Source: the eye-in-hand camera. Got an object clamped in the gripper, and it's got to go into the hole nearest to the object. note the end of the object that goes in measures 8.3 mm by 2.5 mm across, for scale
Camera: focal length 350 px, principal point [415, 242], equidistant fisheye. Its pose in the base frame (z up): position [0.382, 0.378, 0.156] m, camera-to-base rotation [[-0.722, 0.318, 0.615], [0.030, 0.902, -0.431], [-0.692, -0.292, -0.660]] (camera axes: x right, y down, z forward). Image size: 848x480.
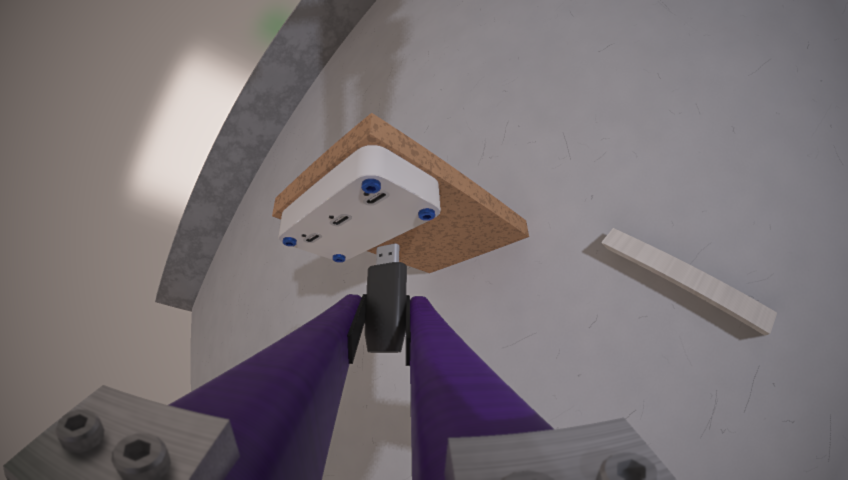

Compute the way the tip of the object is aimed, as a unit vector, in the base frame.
[-0.06, -1.00, 0.00]
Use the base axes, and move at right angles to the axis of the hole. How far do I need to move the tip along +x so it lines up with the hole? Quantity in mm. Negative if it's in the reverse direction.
-1.2
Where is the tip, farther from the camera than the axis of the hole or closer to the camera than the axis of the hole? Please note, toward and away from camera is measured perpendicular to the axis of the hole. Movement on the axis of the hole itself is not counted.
Farther
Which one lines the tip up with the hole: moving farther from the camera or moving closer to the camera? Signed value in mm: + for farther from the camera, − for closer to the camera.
-5.3
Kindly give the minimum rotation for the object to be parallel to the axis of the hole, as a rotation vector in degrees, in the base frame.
[0, 0, 3]
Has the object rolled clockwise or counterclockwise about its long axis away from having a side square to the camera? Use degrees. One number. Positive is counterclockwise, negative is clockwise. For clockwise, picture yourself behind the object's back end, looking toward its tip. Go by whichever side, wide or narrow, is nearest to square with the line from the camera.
32
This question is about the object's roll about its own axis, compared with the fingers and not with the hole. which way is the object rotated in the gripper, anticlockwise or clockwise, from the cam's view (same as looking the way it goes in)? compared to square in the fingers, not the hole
anticlockwise
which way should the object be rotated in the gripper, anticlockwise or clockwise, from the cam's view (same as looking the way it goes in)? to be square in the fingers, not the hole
clockwise
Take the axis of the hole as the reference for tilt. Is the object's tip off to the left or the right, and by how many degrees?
The right, 2°
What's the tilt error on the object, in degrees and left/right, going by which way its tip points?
2° right
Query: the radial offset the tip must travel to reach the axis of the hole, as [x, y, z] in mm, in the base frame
[-1.2, 0.0, 6.7]
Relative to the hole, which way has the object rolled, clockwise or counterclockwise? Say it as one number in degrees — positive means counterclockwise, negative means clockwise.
-17
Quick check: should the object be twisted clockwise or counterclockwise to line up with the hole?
counterclockwise
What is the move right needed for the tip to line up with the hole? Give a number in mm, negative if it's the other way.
-4.2
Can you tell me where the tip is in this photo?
[388, 246]
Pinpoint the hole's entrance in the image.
[376, 198]
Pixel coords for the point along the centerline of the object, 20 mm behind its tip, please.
[385, 305]
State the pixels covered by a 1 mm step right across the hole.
3.0
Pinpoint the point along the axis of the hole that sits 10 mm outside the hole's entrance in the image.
[375, 224]
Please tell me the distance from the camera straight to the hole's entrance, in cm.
11.9 cm
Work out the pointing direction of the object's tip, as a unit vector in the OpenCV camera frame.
[0.01, -0.92, 0.39]
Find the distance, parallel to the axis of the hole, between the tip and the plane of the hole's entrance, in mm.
15.4 mm
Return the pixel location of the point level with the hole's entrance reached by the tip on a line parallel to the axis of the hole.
[388, 206]
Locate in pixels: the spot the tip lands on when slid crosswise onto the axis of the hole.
[374, 239]
